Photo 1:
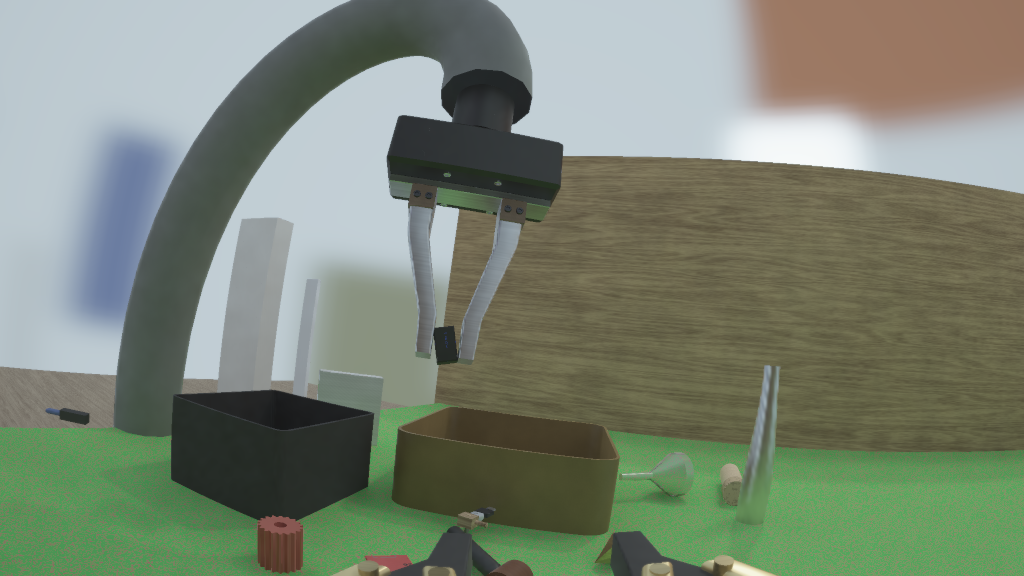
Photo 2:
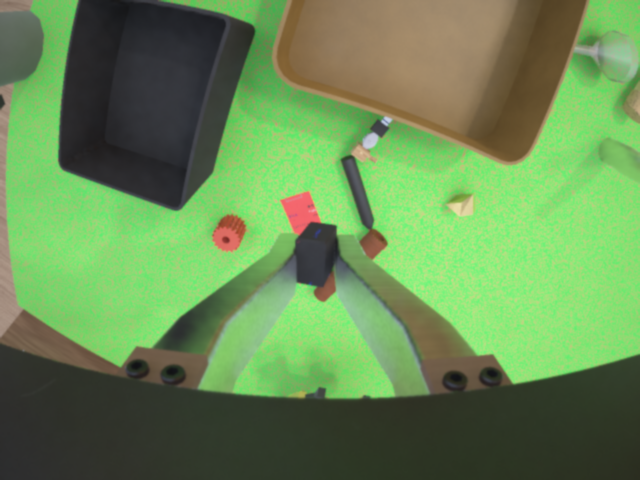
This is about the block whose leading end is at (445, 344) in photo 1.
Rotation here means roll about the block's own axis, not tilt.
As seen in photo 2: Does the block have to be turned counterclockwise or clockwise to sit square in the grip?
Counterclockwise
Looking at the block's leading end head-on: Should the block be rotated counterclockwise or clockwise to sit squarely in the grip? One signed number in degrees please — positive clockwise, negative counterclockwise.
15
